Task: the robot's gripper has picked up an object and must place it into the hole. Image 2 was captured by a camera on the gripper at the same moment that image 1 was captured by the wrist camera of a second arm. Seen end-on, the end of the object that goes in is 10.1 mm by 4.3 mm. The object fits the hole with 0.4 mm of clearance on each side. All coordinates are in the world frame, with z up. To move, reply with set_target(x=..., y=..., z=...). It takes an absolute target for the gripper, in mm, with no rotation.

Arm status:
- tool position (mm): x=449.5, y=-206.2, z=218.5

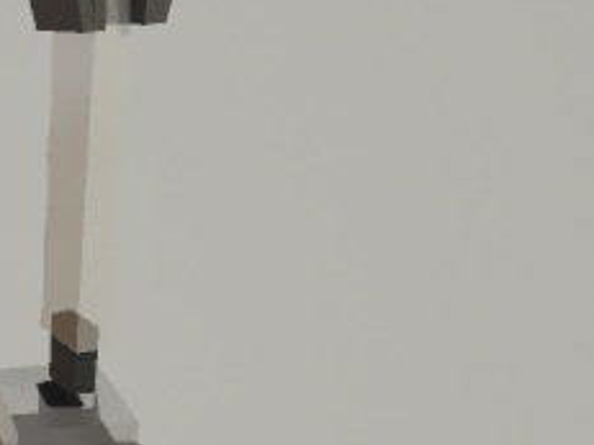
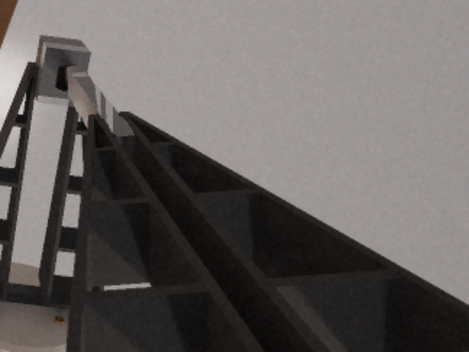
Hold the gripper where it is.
set_target(x=449.5, y=-206.2, z=218.5)
